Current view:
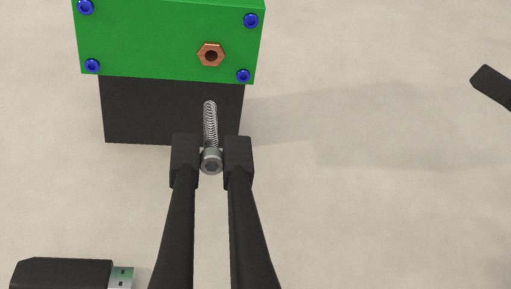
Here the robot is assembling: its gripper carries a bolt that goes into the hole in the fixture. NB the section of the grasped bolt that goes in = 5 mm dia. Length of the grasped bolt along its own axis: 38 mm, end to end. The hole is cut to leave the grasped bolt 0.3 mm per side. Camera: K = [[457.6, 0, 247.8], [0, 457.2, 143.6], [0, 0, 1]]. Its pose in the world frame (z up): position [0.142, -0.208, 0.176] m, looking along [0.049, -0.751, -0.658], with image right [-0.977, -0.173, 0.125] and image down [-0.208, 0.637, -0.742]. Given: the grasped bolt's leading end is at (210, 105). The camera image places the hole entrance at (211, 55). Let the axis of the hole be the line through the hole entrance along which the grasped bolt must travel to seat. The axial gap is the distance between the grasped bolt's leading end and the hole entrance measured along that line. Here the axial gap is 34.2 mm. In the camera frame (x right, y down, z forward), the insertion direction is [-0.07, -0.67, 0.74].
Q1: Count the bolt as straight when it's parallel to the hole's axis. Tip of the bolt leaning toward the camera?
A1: No
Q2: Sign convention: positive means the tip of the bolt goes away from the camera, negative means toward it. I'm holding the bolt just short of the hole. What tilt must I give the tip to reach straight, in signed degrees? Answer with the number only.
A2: -8.2
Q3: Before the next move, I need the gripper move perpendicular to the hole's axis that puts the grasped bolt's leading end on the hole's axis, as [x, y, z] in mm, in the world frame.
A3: [-0.7, -0.2, 0.9]
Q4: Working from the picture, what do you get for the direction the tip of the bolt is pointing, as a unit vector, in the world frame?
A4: [0.24, -0.96, -0.14]
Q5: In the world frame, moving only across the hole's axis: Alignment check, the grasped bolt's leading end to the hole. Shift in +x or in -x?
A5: -x
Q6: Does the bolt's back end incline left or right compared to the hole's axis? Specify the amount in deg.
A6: right, 0.5 degrees
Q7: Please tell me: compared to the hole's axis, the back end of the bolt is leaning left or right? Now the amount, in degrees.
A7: right, 0.5 degrees
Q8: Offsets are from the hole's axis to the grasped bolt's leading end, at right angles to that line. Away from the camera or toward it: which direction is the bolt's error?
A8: Away from the camera.
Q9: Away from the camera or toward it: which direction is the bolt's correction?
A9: Toward the camera.
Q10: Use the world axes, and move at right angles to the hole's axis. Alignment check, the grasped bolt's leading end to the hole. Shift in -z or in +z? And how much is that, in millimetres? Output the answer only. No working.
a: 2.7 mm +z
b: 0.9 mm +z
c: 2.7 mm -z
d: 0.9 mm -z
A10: b
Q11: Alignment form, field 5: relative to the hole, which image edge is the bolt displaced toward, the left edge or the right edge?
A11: Left edge
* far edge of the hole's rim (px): (211, 61)
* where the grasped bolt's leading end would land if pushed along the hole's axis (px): (209, 57)
